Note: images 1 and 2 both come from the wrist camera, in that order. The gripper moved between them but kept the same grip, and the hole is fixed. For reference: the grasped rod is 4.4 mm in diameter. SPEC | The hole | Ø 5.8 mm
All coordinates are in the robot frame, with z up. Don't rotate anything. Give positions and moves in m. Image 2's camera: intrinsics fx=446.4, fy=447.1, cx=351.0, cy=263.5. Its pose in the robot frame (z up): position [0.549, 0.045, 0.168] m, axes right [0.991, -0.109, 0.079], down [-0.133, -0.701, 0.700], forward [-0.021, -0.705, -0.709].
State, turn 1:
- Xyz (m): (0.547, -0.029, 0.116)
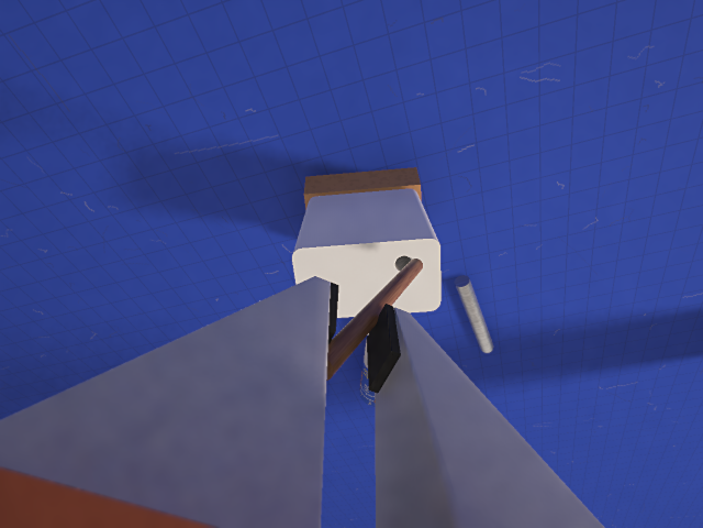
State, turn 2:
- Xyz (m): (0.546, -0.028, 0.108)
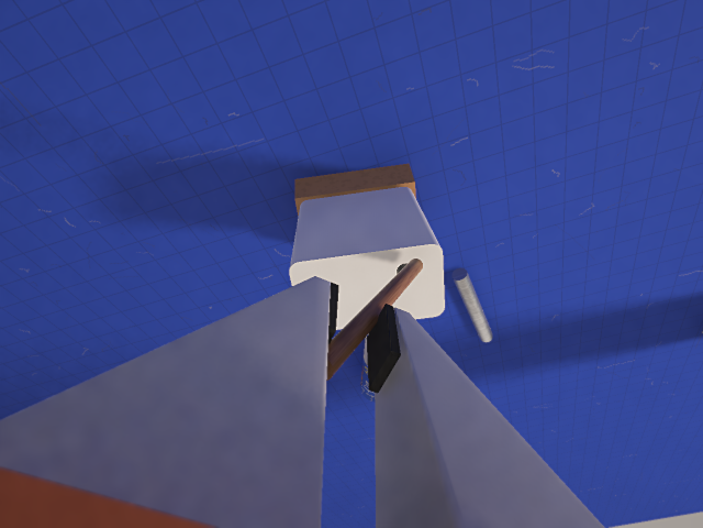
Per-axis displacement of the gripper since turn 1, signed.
(-0.001, 0.001, -0.008)
